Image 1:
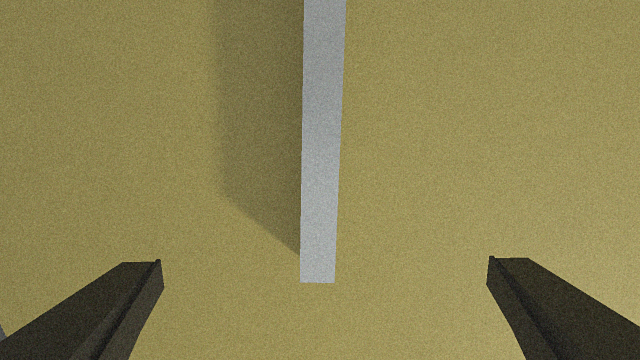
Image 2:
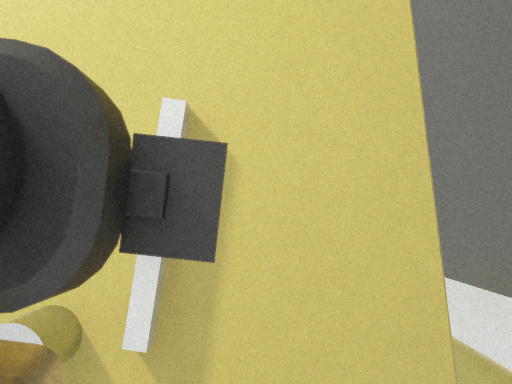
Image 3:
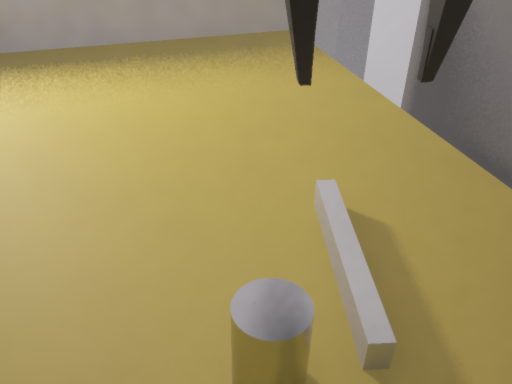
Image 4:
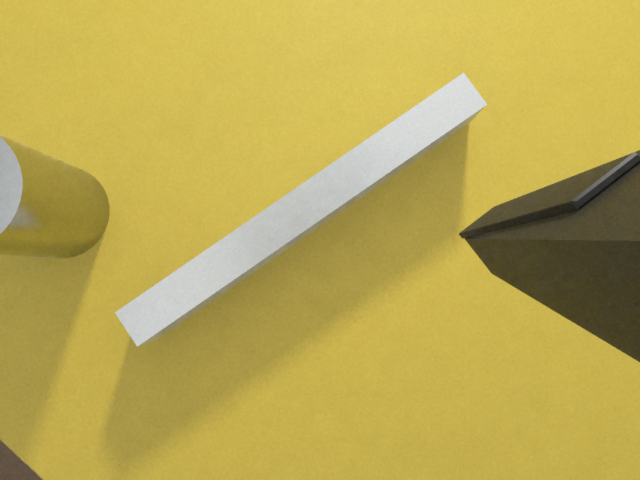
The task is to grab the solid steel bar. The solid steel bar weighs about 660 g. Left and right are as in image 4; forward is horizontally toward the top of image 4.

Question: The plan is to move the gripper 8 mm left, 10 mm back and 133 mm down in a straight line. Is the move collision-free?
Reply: Yes.
